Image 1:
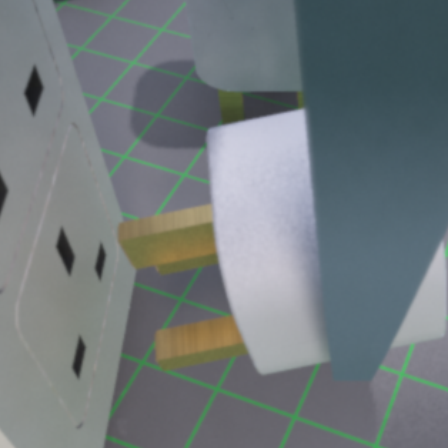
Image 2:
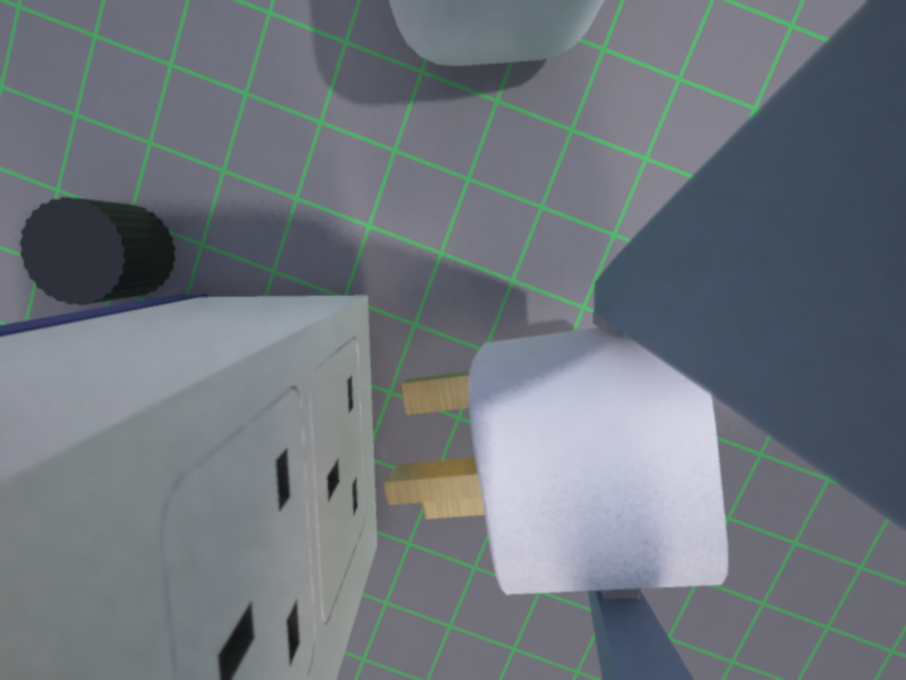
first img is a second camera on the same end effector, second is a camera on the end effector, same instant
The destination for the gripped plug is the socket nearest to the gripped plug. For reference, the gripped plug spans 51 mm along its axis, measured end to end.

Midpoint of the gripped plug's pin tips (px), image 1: [139, 272]

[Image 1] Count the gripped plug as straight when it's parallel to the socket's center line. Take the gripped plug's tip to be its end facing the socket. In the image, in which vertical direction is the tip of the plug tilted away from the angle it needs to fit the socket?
Down

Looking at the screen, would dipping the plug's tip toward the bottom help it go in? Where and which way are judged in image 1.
No
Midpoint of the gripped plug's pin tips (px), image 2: [401, 467]
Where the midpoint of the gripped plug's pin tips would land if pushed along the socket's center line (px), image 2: [340, 467]

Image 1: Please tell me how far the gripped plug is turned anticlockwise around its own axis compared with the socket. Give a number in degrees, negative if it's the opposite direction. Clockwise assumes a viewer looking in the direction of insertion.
-0.3
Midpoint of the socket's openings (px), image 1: [77, 277]
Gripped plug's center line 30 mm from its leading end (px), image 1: [304, 239]

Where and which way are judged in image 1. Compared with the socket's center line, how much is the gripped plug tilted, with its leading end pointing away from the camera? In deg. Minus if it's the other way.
1.4

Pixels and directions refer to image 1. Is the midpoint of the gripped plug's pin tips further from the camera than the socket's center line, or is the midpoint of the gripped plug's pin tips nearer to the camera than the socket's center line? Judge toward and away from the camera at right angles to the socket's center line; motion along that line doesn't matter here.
Nearer

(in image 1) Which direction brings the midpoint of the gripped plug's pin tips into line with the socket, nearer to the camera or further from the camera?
Further
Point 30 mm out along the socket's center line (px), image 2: [501, 463]
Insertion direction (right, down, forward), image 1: [-1.00, 0.00, -0.04]
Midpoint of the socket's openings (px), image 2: [342, 463]
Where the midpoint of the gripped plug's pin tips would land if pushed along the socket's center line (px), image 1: [74, 272]
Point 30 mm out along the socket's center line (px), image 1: [244, 278]
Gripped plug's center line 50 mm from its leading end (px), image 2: [685, 440]

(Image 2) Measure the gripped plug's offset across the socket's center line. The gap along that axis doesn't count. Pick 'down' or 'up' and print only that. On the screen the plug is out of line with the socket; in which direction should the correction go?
up

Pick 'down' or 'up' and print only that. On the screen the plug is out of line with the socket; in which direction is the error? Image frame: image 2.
down
